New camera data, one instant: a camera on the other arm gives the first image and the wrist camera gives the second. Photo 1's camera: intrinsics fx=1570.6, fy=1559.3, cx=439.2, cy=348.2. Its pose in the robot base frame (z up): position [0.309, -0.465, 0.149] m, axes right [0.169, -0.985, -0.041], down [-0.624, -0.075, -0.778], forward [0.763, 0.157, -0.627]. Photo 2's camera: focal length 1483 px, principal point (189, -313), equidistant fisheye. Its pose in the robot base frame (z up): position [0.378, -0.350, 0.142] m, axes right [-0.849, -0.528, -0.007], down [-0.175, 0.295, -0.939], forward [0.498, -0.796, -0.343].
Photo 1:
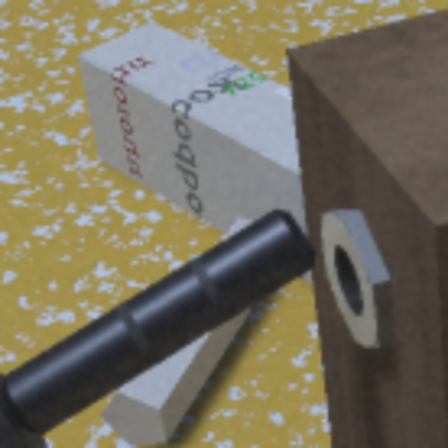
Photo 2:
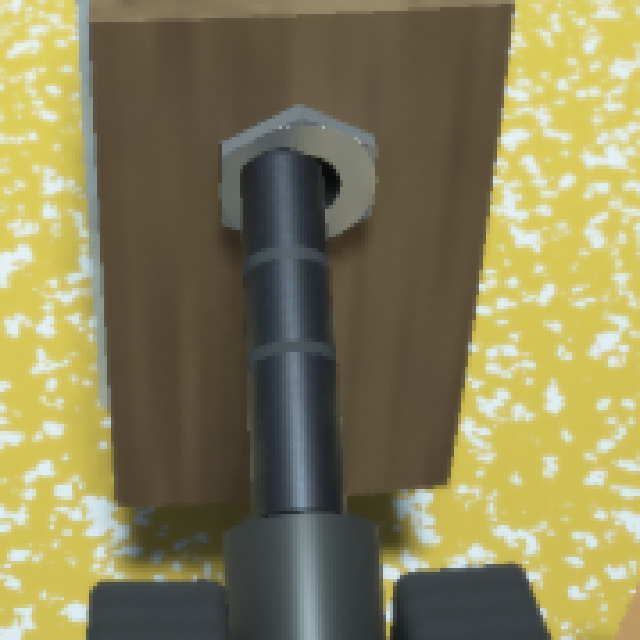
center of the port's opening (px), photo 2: (298, 187)

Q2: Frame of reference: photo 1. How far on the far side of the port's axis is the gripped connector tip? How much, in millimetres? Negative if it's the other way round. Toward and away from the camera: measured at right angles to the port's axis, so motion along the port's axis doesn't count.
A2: -1.5

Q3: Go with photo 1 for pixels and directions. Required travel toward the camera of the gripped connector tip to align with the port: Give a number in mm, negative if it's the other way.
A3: -1.5
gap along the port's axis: 3.2 mm
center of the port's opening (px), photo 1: (348, 280)
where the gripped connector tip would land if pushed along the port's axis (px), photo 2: (276, 138)
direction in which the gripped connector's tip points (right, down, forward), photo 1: [0.85, -0.53, 0.04]

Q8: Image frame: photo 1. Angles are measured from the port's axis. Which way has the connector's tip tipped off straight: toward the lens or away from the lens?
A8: Toward the lens, by 14°.

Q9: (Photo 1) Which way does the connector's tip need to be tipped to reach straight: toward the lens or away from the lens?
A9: Away from the lens, by 14°.
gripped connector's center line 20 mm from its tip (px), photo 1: (112, 350)
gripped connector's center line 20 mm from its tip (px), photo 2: (293, 402)
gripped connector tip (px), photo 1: (303, 232)
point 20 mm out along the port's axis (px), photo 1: (137, 344)
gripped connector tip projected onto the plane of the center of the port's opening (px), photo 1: (336, 223)
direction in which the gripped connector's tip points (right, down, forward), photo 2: [-0.01, -0.65, 0.76]
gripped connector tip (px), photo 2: (280, 162)
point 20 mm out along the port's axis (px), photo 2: (329, 362)

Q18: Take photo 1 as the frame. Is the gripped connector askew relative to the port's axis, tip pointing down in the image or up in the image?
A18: up

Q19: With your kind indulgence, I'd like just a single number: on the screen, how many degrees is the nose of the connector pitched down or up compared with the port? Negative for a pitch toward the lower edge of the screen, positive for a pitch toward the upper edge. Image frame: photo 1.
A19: +15°
